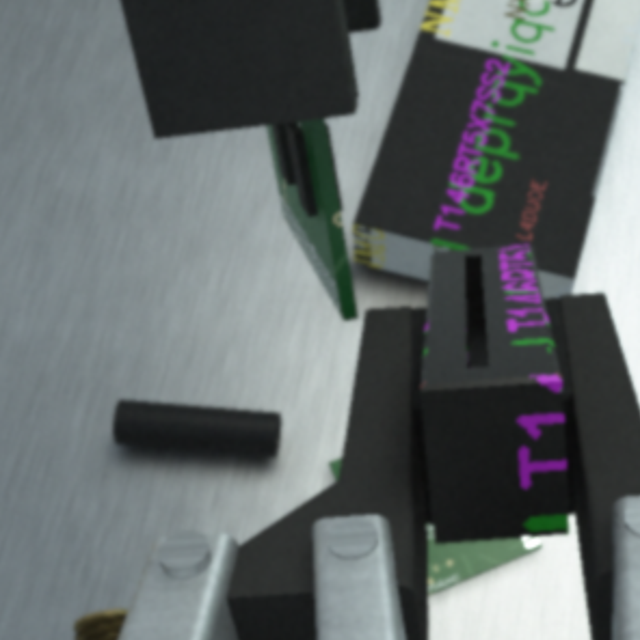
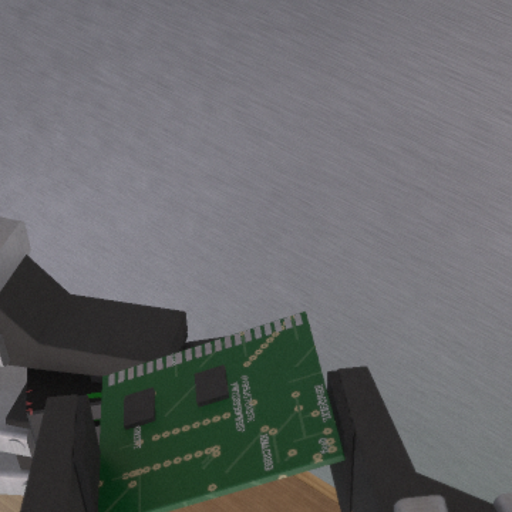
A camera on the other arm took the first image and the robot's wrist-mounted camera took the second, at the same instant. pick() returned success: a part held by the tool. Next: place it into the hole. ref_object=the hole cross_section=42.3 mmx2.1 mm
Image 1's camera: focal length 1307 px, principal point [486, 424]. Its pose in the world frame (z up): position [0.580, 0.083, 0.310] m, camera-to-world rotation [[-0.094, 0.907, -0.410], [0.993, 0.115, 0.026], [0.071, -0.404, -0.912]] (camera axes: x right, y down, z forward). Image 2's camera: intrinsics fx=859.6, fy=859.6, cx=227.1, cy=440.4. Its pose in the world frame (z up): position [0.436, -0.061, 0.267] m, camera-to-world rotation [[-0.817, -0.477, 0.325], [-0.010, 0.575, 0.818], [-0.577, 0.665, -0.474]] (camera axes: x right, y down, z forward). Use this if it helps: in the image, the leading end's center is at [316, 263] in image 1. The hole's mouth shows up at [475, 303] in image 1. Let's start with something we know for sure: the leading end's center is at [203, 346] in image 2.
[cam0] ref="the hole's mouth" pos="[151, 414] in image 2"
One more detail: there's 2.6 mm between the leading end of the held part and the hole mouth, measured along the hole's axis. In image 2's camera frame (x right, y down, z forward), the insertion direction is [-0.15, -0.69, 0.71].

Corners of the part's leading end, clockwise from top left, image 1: [284, 219], [296, 217], [358, 318], [343, 321]
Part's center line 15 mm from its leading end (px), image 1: [293, 135]
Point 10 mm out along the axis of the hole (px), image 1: [468, 212]
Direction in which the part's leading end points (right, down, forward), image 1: [0.11, 0.89, 0.43]
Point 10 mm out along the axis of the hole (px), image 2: [155, 447]
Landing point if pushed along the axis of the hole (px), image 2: [201, 338]
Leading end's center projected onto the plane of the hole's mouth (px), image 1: [319, 285]

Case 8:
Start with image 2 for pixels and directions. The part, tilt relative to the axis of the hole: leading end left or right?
Right

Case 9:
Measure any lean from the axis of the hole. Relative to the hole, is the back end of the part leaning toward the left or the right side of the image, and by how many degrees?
Toward the left side, 4 degrees

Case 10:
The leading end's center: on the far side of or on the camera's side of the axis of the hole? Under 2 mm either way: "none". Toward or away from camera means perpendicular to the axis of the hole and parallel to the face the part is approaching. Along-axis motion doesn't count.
Camera's side

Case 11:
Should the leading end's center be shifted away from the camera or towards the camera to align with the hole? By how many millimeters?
Away, 17.6 mm

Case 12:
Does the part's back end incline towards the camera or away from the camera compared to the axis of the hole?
Towards

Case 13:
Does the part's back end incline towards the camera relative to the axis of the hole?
Yes

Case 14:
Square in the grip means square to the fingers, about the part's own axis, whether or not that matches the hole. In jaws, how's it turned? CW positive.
-15°

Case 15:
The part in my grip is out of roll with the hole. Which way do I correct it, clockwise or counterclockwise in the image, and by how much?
Clockwise, by 15°.

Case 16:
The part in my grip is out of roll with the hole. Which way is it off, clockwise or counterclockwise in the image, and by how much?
Counterclockwise, by 15°.
